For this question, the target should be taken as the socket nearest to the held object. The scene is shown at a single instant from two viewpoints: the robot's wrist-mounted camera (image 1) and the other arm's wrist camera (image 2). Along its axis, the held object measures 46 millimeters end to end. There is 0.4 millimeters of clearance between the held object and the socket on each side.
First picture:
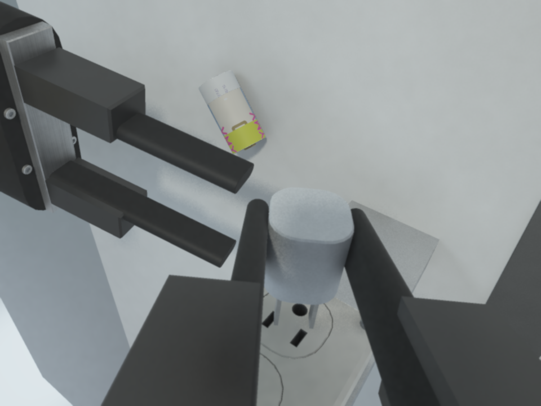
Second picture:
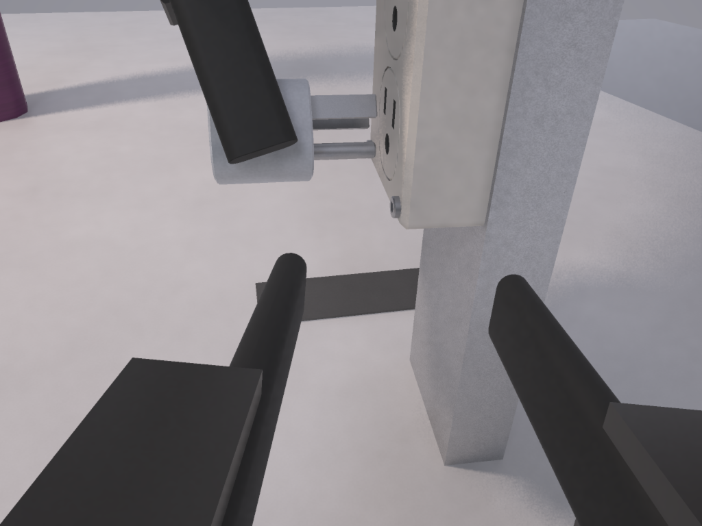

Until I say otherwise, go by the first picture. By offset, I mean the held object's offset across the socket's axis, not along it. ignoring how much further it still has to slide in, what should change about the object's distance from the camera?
make it closer

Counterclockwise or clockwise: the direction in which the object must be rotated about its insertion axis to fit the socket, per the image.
clockwise

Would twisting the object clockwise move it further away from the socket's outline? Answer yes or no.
No

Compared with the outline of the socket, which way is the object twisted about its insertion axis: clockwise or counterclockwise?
It's twisted counterclockwise.
